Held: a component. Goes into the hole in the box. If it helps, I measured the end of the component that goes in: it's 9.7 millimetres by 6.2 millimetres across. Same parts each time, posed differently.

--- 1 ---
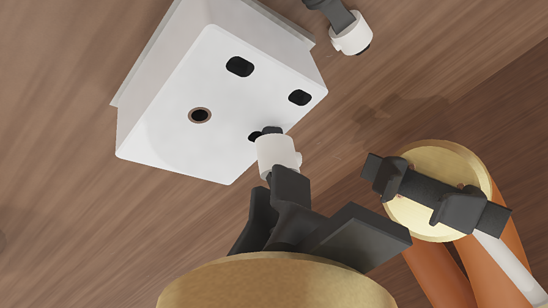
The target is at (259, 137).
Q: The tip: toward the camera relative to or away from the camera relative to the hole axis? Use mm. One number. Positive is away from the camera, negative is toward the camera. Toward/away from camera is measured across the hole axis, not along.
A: -3.4
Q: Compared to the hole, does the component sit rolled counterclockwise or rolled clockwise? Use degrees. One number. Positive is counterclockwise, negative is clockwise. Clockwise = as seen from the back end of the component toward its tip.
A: 23
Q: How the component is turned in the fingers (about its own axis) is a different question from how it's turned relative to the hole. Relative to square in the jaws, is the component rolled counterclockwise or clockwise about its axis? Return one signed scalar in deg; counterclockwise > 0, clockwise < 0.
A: 15
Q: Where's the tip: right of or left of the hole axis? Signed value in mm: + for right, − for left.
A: 6.7
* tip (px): (271, 130)

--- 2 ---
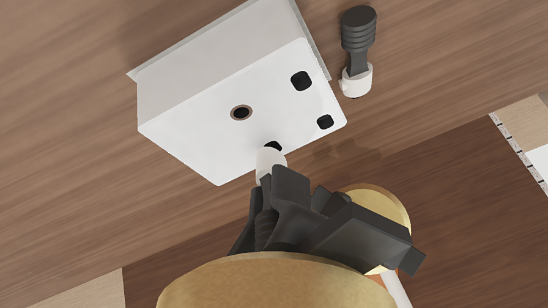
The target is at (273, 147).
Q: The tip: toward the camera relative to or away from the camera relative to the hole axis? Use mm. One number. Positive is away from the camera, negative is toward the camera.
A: 0.4
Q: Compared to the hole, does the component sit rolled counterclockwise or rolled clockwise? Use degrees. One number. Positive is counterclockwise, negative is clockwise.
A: 12
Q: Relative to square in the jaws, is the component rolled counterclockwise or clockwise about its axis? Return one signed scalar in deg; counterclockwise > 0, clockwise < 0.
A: -18
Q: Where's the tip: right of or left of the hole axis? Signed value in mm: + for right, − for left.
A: -1.7
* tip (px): (271, 152)

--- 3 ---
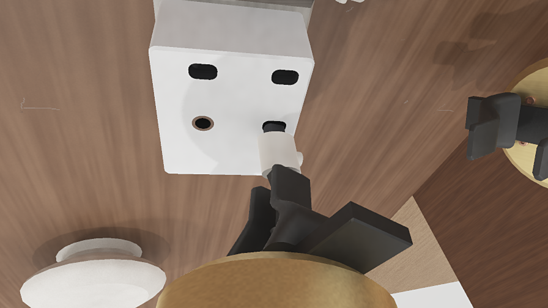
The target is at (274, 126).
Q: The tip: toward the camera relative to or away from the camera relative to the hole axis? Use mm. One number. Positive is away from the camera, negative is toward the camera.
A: -0.1
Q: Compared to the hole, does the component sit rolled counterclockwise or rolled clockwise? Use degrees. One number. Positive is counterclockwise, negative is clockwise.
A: -16
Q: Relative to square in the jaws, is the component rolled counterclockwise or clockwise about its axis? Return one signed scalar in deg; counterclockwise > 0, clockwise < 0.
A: 9
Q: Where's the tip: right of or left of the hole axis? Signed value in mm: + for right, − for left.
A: -0.4
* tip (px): (273, 127)

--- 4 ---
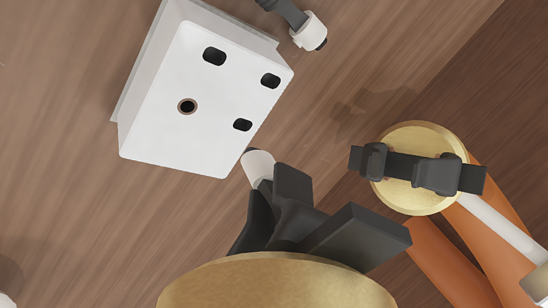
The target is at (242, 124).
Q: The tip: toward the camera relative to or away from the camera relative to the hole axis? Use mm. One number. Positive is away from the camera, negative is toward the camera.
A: -1.4
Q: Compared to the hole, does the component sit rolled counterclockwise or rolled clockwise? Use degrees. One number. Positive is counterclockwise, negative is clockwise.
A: 0
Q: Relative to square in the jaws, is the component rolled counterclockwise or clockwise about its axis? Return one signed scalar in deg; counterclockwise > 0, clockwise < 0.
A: -4
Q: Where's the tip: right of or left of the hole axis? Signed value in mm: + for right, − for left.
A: -1.3
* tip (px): (253, 152)

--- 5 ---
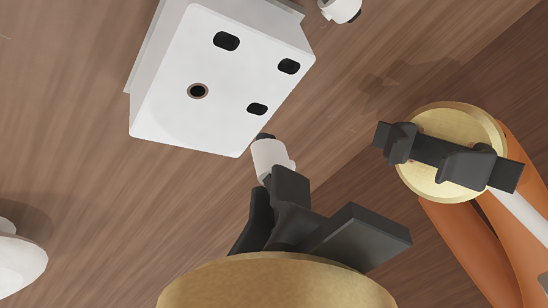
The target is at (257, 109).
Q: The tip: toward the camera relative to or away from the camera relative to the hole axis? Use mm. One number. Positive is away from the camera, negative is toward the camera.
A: 0.0
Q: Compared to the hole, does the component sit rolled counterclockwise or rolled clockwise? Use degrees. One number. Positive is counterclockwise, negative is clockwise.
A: 0
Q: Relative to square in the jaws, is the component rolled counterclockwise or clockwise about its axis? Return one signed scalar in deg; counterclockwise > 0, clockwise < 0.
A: 0
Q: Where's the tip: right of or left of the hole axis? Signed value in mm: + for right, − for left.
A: 0.0
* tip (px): (265, 137)

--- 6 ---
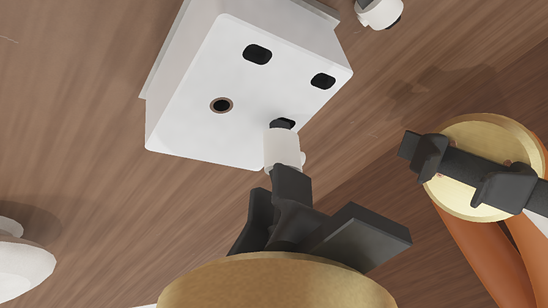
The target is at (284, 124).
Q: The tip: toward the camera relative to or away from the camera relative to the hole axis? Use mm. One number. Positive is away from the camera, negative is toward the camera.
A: -2.5
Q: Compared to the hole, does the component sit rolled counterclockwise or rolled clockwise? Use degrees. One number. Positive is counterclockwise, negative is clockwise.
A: 0
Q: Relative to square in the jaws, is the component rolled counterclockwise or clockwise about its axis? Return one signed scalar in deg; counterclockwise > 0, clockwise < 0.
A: 0
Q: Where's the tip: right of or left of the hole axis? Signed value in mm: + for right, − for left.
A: -1.9
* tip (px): (279, 123)

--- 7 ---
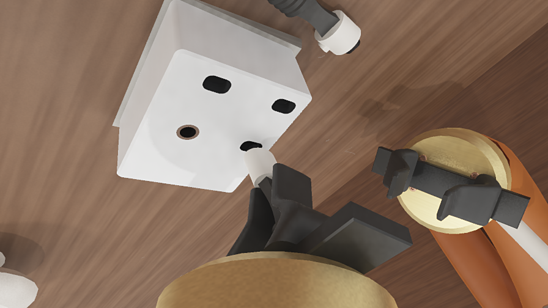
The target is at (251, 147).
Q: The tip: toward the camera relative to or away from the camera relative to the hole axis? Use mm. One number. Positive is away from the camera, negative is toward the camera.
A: 2.3
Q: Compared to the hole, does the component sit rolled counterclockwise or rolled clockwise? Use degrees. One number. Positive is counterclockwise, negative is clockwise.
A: -16
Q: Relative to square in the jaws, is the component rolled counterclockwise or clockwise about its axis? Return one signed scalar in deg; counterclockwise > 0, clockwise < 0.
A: -16
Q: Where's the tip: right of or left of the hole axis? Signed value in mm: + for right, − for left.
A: 1.6
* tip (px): (255, 151)

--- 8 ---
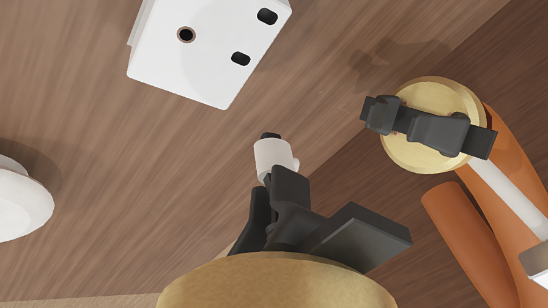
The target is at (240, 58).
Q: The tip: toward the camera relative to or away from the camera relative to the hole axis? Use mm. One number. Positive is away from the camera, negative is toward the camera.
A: 6.3
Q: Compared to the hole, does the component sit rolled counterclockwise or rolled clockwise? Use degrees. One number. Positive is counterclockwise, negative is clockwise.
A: 11
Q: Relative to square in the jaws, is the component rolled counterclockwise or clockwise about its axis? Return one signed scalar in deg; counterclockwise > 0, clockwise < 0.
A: 11
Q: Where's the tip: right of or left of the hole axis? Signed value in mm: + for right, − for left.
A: 8.1
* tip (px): (270, 137)
